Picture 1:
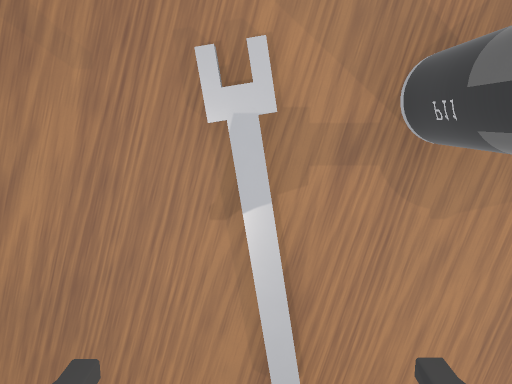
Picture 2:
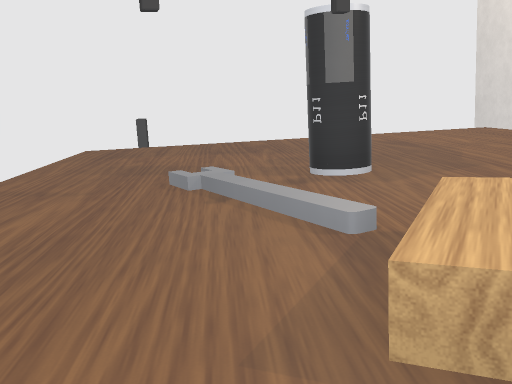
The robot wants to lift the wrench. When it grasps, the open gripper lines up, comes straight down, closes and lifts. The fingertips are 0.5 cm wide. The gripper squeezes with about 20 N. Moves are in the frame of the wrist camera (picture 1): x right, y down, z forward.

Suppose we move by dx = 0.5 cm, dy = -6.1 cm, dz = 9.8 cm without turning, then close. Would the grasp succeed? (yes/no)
yes

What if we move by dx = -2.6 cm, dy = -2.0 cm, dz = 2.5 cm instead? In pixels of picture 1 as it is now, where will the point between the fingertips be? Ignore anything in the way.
(193, 291)

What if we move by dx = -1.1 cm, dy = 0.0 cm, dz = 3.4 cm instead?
(231, 332)
